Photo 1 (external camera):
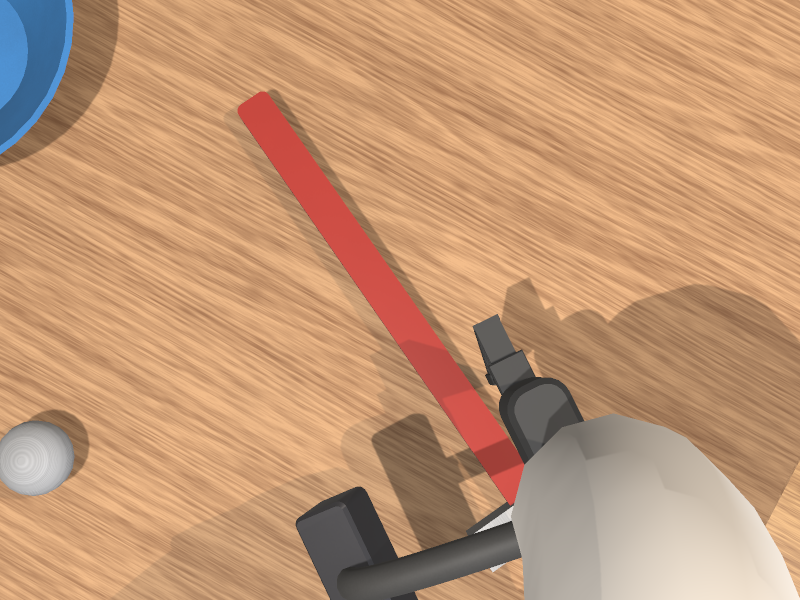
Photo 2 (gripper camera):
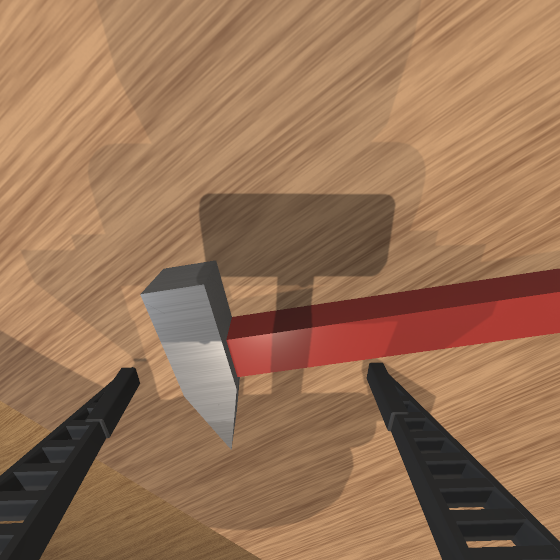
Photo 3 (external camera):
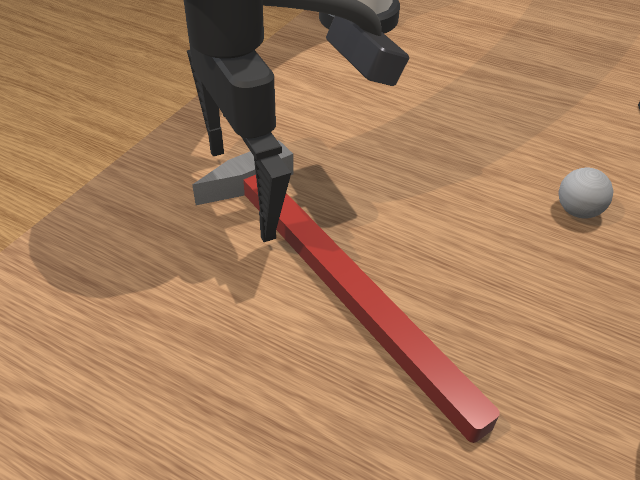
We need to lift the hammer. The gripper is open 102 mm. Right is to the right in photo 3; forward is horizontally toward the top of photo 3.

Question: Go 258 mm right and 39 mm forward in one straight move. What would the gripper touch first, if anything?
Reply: The hammer
